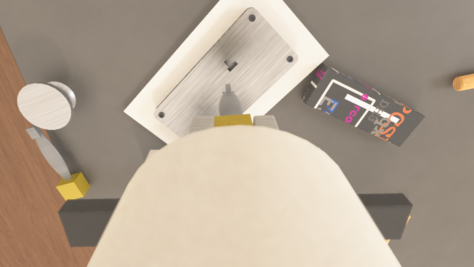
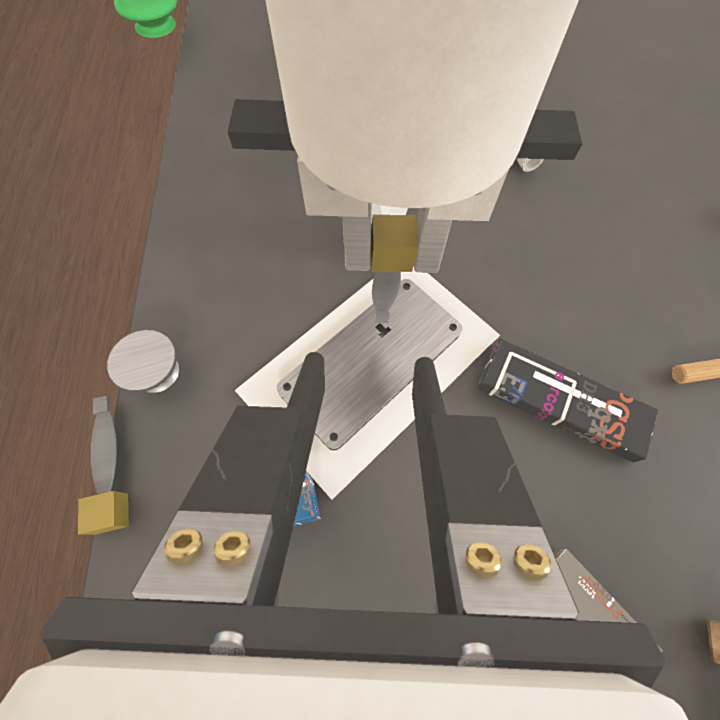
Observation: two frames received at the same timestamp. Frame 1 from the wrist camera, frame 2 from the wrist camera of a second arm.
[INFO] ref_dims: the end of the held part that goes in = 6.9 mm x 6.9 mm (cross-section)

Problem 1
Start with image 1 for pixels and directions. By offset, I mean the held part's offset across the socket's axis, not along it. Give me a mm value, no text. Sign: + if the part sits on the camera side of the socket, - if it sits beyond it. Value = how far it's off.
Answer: -7.6
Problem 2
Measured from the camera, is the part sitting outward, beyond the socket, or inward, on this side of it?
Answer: Outward
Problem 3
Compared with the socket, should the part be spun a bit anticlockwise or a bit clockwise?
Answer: anticlockwise
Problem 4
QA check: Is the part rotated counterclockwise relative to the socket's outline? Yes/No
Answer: No
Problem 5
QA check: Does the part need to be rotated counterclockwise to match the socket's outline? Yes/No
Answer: Yes
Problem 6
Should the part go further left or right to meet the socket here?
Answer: right
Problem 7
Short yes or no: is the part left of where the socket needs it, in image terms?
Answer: Yes
